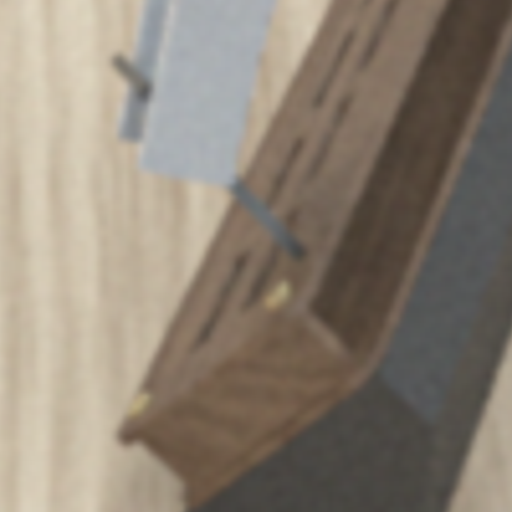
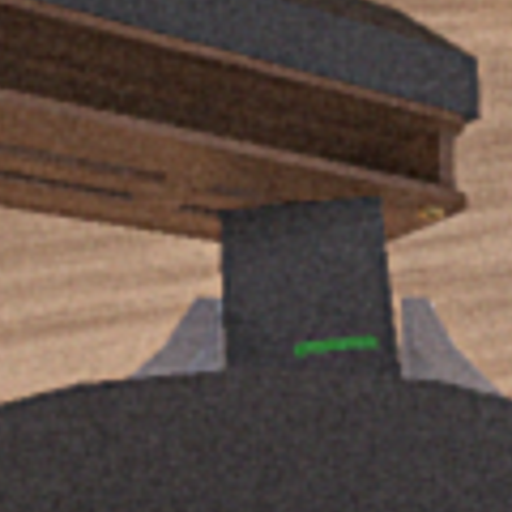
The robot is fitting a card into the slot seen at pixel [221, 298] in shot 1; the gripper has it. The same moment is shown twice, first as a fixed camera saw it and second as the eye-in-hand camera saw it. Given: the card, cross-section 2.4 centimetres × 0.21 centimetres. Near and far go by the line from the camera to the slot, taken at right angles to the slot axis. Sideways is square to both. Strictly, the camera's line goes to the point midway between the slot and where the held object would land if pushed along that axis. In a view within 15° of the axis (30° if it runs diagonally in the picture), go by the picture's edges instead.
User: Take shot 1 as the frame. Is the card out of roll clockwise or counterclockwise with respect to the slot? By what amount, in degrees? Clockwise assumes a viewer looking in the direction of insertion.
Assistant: counterclockwise, 32 degrees
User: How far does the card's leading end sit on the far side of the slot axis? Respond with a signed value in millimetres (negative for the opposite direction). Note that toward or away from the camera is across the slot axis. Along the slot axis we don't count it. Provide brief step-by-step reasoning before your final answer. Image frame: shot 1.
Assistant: Shot 1: leading end at (284,236), slot at (221,298)
Shot 2: leading end at (300,204), slot at (253,220)
Let g be the gap along the axis, d the offset away from shot 1's camera, and s the offset downward in shot 1
s ≈ -12.2 mm
In shot 1 it looks -0.5 mm out along the axis: 0.98 g + 0.22 d = -0.5
In shot 2 it looks 6.8 mm across the axis (right is positive): -0.99 d + 0.11 s = 6.8
Solving: g = 1.3 mm, d = -8.2 mm
Final answer: -8.2
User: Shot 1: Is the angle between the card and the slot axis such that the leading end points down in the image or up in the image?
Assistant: down
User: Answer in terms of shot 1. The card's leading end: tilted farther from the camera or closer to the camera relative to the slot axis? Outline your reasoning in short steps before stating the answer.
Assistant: If it were straight, the card would be seen about 77° from end-on
It's seen about 72° from end-on
Its rear end leans 77 - 72 = 5° closer to the camera, so its leading end points farther from the camera
Final answer: farther
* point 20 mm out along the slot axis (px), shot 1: (120,201)
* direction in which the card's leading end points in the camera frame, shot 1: [0.68, 0.63, 0.38]
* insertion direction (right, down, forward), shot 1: [0.72, 0.63, 0.28]
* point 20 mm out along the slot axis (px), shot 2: (248,348)
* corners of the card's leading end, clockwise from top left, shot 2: (218,209), (380,194), (379,199), (219,214)
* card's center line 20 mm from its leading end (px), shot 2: (310,339)
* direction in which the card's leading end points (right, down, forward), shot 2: [-0.11, -0.87, 0.48]
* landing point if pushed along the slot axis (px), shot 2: (300,195)
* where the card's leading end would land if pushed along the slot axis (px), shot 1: (290,242)
